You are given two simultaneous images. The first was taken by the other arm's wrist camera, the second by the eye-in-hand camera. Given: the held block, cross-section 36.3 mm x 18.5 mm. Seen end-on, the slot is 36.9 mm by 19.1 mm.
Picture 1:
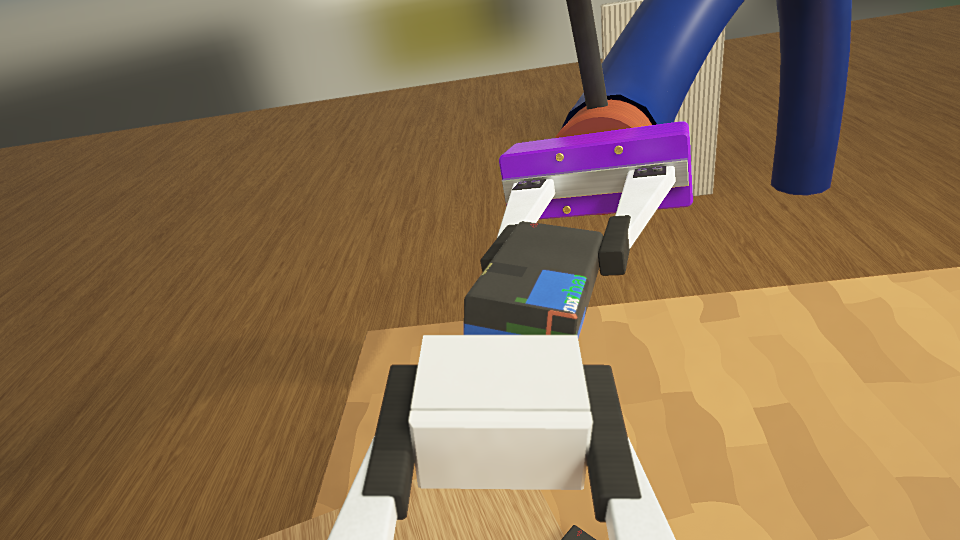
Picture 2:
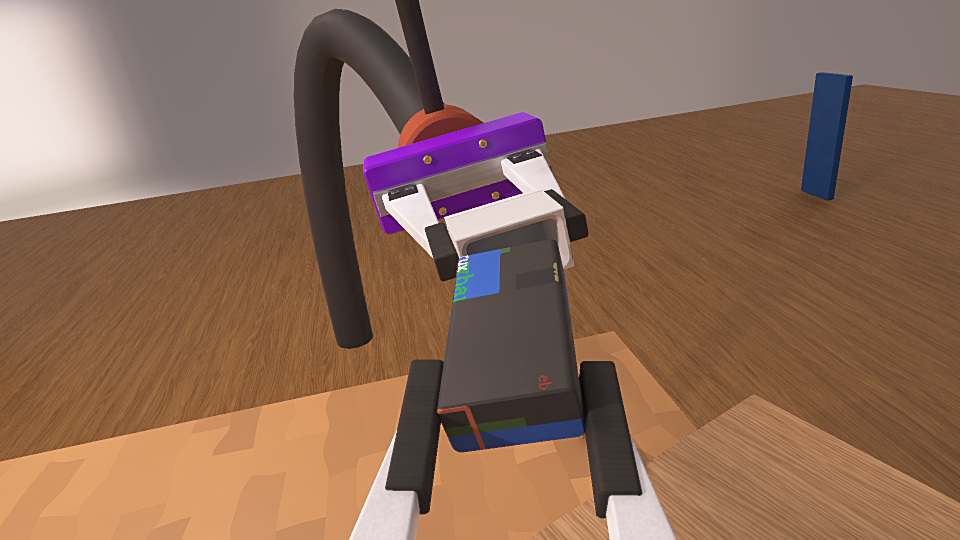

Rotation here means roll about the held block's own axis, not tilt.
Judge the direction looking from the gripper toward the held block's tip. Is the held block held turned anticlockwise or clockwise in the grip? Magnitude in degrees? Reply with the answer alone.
Anticlockwise, 13°

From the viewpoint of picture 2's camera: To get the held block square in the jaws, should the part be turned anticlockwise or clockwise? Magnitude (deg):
Clockwise, 13°

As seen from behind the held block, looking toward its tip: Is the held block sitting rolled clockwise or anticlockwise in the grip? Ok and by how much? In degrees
Anticlockwise, 13°

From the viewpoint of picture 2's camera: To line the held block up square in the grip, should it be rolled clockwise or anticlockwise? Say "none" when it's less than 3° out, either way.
Clockwise
